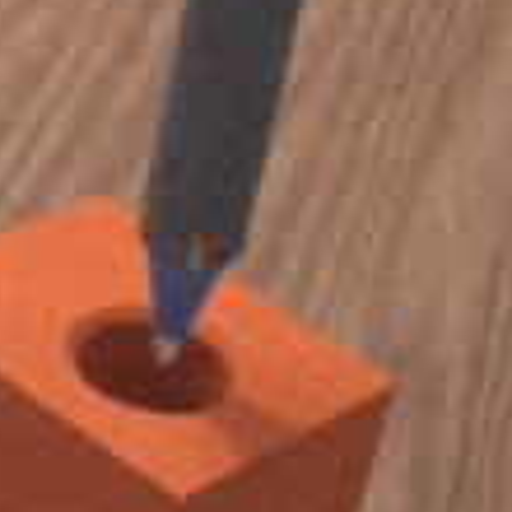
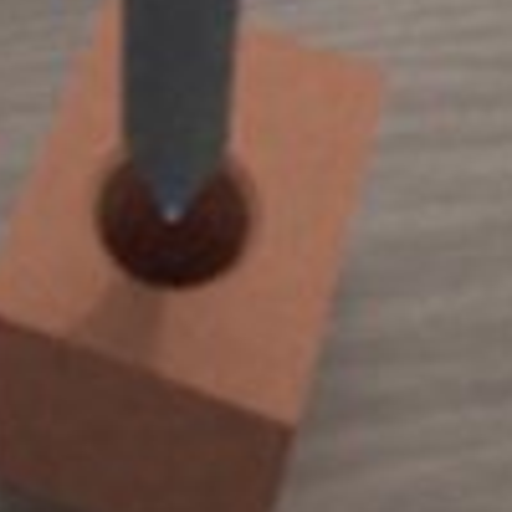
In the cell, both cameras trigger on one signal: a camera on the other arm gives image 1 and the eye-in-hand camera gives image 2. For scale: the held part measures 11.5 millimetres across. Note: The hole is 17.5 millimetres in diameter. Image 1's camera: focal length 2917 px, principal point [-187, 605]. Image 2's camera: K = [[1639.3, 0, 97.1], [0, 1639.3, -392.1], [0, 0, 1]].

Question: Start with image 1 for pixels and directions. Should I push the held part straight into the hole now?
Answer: Not yet. Tilt the held part's rear end 3° to the far side, pivoting on its leading end. Then slide it straight in.
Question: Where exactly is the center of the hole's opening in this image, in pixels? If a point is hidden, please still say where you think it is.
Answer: [157, 358]
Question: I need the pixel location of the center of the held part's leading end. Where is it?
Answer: [163, 360]
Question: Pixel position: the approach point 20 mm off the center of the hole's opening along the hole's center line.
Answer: [192, 201]
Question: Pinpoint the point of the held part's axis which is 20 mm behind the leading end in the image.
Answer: [197, 207]
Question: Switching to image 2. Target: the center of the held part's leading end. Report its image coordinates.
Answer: [171, 215]
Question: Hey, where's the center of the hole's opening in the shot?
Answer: [173, 209]
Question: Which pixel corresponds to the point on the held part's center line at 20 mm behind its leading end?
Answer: [175, 118]
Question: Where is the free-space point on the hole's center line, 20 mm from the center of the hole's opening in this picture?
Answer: [185, 111]
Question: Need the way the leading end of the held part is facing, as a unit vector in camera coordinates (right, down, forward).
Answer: [0.01, 0.75, 0.66]
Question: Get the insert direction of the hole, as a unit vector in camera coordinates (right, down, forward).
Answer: [-0.04, 0.75, 0.66]
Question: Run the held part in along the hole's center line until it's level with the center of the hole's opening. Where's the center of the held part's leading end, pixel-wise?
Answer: [171, 216]
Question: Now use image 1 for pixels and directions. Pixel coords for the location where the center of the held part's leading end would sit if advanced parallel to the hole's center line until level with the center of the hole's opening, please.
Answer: [163, 362]
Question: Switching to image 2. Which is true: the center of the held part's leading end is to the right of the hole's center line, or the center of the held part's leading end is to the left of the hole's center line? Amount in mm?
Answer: 0.1 mm left
